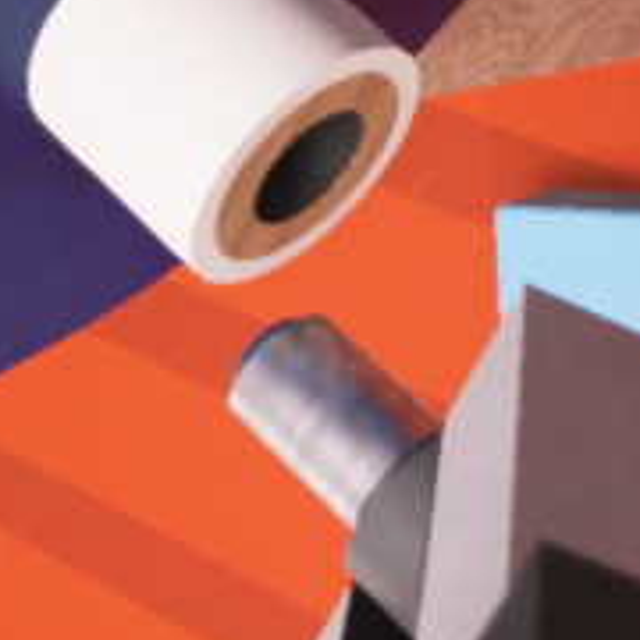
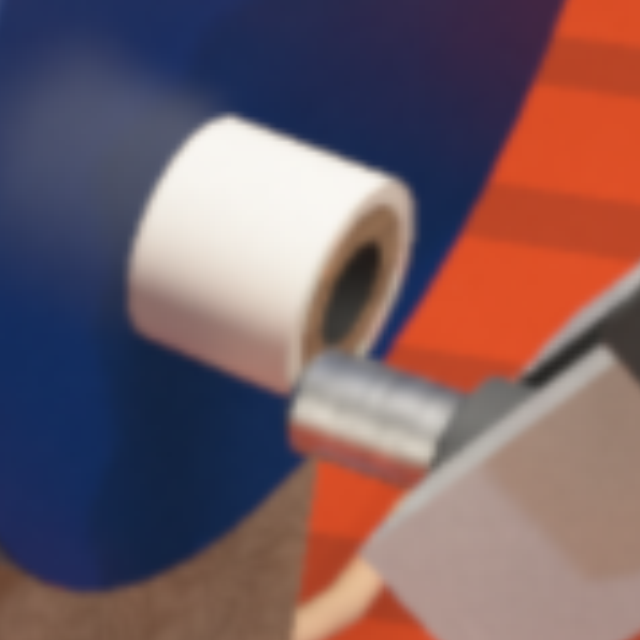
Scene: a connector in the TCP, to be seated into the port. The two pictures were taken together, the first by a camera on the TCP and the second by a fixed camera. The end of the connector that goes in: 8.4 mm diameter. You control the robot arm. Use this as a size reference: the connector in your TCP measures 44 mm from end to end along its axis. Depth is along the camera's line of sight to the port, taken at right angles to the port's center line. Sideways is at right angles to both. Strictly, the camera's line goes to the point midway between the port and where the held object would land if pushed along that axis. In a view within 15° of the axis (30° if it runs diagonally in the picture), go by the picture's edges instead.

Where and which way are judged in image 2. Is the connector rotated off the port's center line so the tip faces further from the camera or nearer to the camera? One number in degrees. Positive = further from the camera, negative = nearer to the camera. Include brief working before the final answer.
Tip at [302, 394]
10 mm back along its center line: [420, 436]
If it were straight, that would be at [416, 443]
The difference has a component of 0.4 px further from the camera
At about 4.39 px/mm, that's 0.4 / 4.39 = 0.1 mm
Its back end leans asin(0.1 / 10) = 1° that way, so its tip points nearer to the camera
Answer: -1
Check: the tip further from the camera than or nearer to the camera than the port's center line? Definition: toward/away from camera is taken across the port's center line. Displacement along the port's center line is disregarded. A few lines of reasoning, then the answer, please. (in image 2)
Image 2: tip at [302, 394], port at [351, 293]
Image 1: tip at [268, 352], port at [309, 167]
Let g be the gap along the axis, d the offset away from image 2's camera, and s the offset downward in image 2
s ≈ 8.5 mm
In image 2 it looks -0.2 mm out along the axis: 0.93 g + 0.36 d - 0.01 s = -0.2
In image 1 it looks 10.4 mm across the axis (down is positive): -0.99 d + 0.12 s = 10.4
Solving: g = 3.5 mm, d = -9.5 mm
Answer: Nearer
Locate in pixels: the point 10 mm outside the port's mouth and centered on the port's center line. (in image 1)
[422, 271]
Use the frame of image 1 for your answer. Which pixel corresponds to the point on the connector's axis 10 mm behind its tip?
[374, 453]
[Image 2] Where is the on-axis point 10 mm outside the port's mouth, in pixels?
[462, 338]
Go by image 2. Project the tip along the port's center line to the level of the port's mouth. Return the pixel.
[264, 378]
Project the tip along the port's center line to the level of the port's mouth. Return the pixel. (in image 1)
[233, 317]
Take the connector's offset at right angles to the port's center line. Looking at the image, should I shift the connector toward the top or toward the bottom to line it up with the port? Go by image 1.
Shift it toward the top of the image.
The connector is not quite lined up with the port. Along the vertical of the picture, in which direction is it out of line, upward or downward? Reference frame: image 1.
Downward
